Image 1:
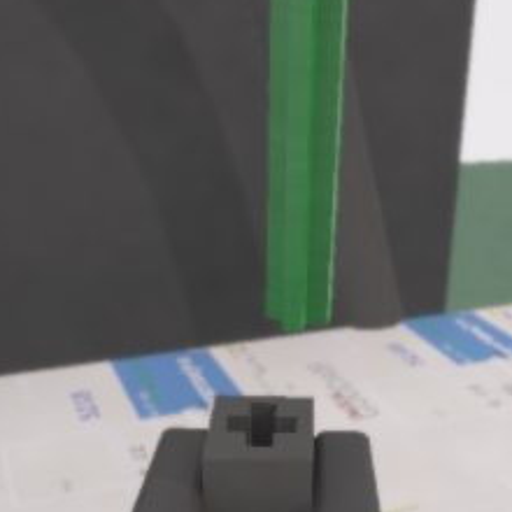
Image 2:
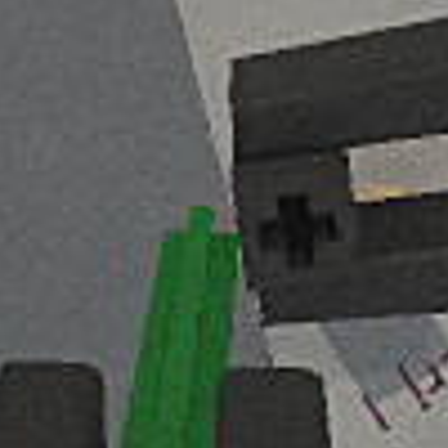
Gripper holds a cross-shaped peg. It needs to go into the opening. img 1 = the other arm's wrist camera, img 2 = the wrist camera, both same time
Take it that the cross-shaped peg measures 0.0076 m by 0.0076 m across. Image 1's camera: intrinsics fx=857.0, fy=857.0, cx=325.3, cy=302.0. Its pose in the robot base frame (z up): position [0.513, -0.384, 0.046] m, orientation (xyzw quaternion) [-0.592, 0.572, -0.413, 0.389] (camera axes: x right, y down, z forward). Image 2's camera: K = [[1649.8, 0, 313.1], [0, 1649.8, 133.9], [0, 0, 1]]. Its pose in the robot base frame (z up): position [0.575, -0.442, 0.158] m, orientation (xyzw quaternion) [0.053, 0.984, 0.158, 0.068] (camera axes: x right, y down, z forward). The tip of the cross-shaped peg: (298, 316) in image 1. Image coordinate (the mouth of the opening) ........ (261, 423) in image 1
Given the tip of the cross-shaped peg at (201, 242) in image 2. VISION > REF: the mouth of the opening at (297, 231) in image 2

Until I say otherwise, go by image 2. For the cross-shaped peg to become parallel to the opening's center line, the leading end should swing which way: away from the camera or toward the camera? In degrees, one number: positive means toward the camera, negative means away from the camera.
1
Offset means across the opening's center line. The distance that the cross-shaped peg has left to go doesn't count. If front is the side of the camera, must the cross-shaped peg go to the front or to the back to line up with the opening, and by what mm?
To the back, 2.4 mm.
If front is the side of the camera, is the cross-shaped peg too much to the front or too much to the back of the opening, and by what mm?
Too much to the front, 2.4 mm.
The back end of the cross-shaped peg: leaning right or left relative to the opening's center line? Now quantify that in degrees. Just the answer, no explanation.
0°
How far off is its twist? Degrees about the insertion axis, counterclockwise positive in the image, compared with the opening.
-10
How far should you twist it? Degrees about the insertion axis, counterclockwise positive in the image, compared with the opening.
+10
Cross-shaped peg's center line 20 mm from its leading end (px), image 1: (303, 163)
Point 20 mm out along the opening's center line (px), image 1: (257, 275)
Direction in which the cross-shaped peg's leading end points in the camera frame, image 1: [-0.04, 0.88, 0.47]
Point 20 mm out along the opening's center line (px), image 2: (299, 311)
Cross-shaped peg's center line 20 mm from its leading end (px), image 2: (189, 323)
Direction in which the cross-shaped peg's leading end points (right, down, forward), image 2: [-0.01, -0.30, 0.95]
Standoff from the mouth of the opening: 9.7 mm
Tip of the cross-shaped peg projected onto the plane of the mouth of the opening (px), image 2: (205, 206)
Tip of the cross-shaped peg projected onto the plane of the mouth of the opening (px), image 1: (298, 381)
